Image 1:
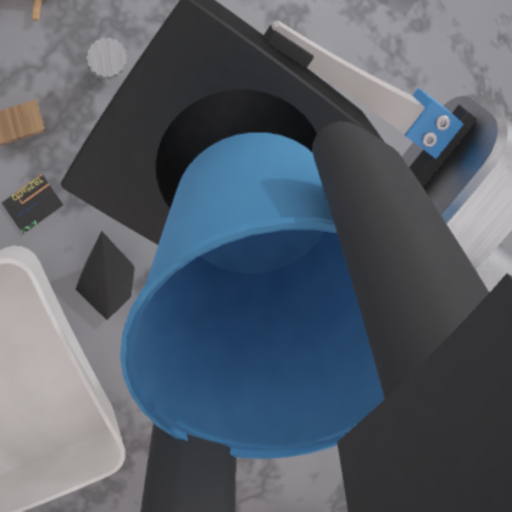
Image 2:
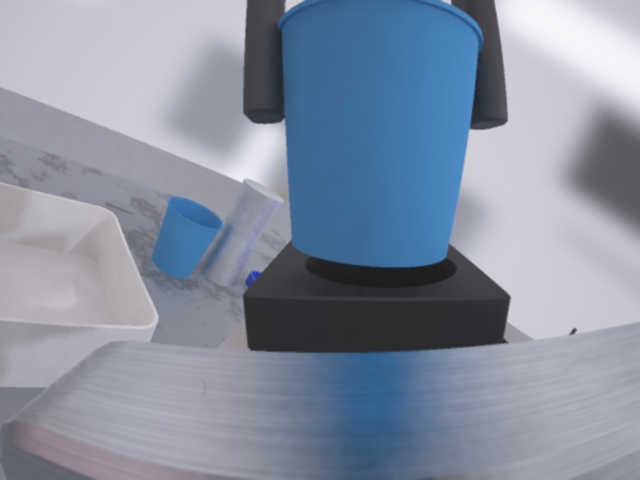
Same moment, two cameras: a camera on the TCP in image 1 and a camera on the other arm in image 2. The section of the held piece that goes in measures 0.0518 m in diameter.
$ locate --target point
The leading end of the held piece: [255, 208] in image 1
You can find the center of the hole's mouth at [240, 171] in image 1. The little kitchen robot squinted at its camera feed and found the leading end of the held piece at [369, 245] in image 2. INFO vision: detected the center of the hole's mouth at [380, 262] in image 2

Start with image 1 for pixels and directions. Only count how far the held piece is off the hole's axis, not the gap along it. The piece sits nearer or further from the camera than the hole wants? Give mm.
Further, 10 mm.
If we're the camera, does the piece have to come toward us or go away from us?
toward us
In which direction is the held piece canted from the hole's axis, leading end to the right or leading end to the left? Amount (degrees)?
2 degrees left
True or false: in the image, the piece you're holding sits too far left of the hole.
False
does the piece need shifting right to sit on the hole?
no
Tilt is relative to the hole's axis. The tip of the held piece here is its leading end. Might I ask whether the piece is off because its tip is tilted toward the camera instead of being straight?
No
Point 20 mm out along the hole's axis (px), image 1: [242, 201]
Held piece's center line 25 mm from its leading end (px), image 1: [263, 249]
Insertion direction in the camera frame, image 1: [-0.04, -0.46, 0.89]
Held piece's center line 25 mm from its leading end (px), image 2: [374, 170]
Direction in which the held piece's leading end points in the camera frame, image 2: [-0.05, 0.98, 0.20]
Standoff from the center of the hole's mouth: 0.008 m
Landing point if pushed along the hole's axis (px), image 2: [368, 269]
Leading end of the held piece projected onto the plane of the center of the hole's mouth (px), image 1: [253, 195]
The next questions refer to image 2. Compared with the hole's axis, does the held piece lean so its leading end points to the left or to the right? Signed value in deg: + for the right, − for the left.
-3
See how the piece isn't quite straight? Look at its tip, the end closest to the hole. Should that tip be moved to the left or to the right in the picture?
Right
